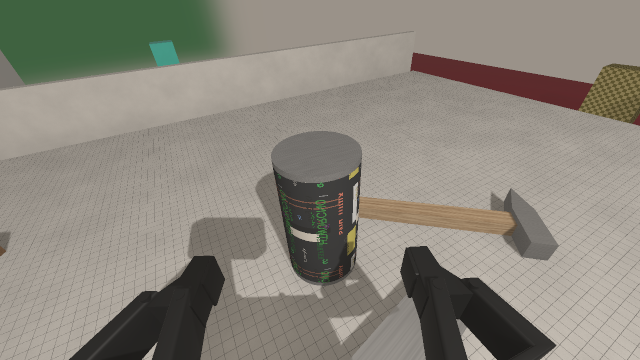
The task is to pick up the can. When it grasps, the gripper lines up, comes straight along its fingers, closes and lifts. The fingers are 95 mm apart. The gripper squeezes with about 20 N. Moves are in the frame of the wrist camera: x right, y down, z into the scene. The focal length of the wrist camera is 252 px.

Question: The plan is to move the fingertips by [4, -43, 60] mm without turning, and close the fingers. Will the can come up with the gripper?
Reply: Yes

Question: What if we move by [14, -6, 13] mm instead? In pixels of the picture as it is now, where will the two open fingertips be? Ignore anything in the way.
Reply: [254, 249] and [420, 241]

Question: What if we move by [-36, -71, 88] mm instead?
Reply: [219, 151] and [328, 145]

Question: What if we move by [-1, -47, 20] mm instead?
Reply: [231, 178] and [389, 170]

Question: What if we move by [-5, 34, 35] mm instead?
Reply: [233, 300] and [377, 294]
